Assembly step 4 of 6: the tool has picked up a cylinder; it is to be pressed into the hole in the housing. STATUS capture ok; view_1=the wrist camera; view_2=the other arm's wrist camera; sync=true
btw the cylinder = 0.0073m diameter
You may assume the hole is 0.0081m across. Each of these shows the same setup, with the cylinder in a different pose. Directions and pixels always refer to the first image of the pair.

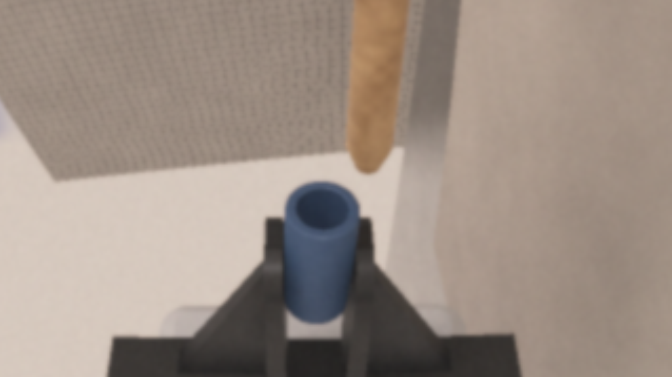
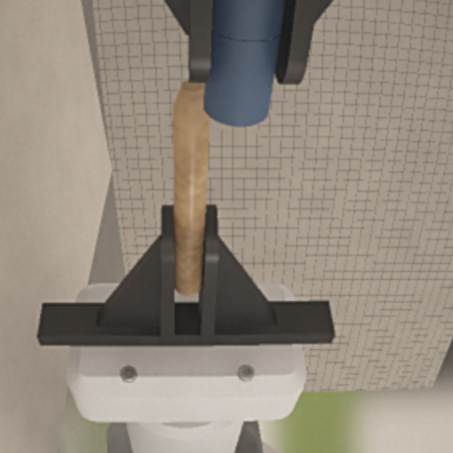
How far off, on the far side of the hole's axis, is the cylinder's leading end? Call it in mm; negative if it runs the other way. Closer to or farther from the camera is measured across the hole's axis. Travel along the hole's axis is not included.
9.5

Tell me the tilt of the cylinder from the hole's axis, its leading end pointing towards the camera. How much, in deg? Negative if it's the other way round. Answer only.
2
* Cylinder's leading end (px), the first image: [367, 165]
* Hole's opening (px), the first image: [322, 207]

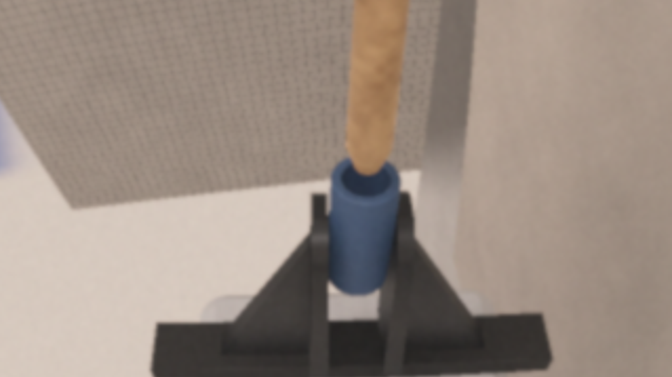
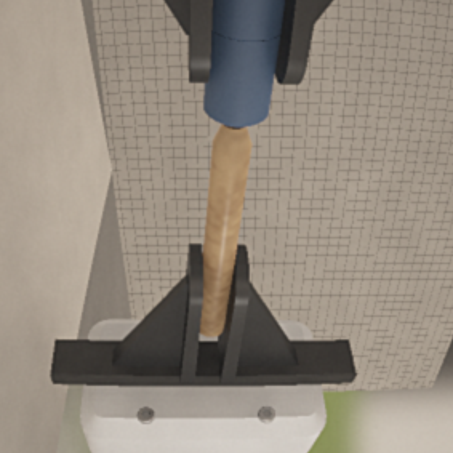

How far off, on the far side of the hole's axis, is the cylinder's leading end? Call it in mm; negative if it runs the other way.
0.0

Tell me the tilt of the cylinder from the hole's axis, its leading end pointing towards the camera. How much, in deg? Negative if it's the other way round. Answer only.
0
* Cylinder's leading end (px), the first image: [367, 165]
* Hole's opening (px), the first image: [366, 177]

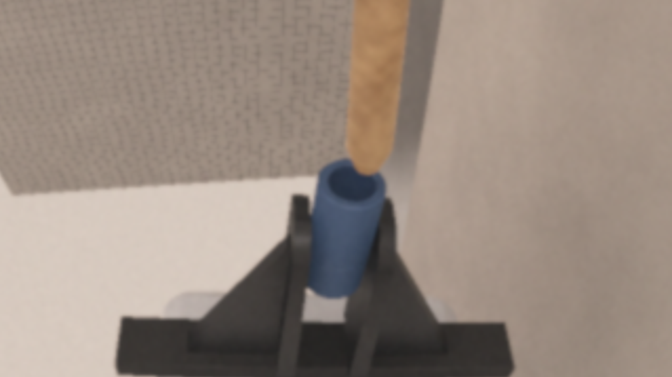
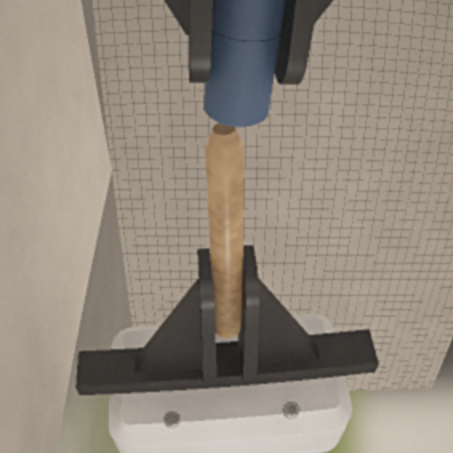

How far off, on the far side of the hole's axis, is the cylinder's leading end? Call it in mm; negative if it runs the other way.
0.4
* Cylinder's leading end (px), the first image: [367, 165]
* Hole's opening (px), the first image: [352, 182]

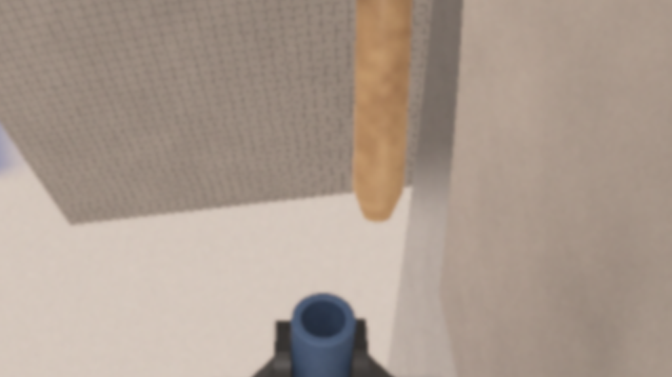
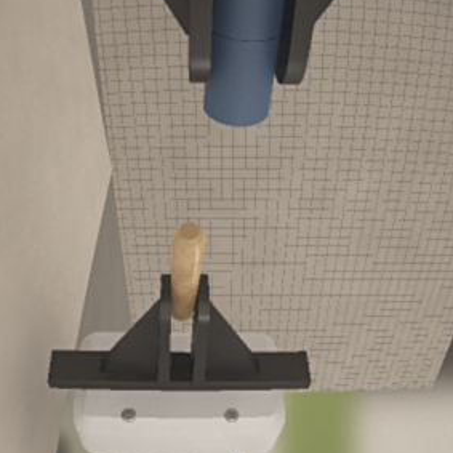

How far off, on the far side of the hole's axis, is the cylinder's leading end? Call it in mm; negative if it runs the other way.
-0.5

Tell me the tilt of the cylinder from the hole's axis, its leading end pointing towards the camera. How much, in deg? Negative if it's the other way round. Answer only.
21
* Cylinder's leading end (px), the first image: [376, 215]
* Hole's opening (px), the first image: [323, 317]

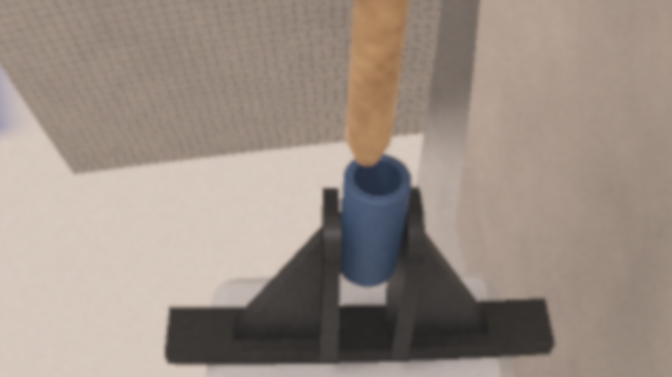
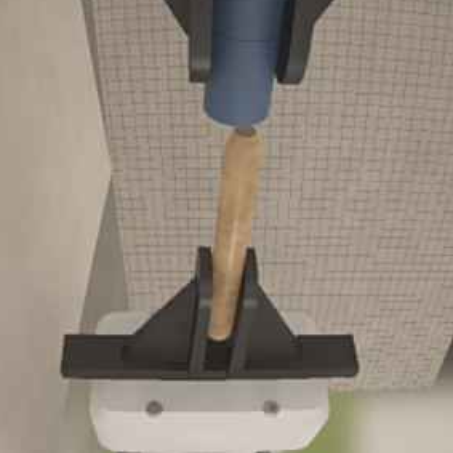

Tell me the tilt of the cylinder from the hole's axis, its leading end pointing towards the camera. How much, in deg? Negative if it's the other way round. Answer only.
0
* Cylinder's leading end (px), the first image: [366, 156]
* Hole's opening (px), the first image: [378, 176]
